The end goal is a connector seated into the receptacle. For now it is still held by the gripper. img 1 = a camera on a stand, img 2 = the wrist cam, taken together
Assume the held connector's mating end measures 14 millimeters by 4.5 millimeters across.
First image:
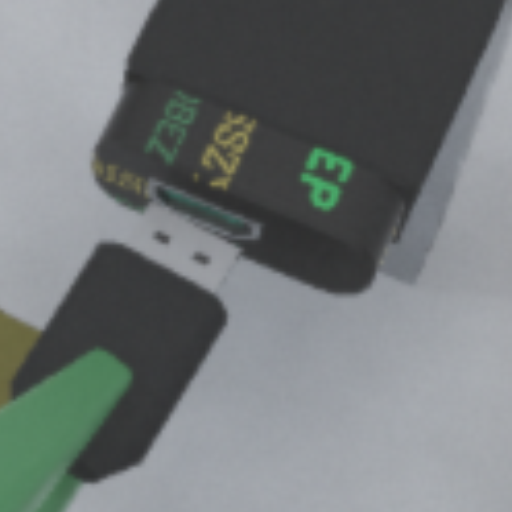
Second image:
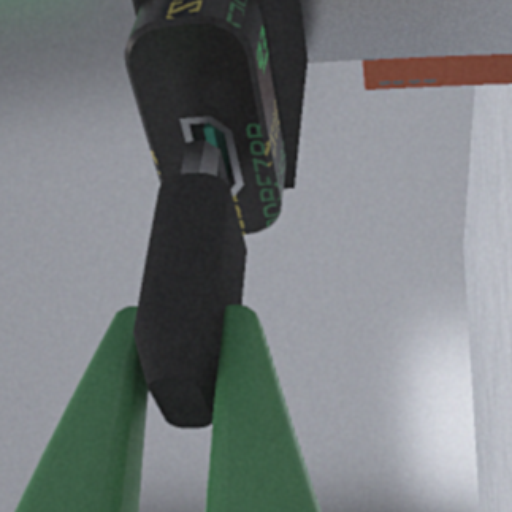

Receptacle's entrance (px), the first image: (203, 213)
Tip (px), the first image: (195, 231)
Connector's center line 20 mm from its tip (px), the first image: (123, 345)
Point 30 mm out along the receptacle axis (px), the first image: (114, 394)
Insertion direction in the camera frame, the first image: [0.42, -0.83, 0.37]
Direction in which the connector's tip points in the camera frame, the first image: [0.50, -0.79, 0.36]
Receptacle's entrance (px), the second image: (214, 160)
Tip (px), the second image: (211, 172)
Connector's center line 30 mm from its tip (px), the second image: (188, 344)
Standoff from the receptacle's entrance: 3 mm
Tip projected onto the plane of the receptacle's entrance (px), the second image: (214, 159)
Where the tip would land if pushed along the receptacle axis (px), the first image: (203, 213)
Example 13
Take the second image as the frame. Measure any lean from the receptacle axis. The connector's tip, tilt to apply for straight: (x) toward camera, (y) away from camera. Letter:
y
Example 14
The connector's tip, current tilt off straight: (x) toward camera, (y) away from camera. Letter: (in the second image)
x
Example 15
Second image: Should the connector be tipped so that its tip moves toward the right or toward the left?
Its tip should move toward the right.
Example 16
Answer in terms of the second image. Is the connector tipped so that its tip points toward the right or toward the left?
Its tip points toward the left.
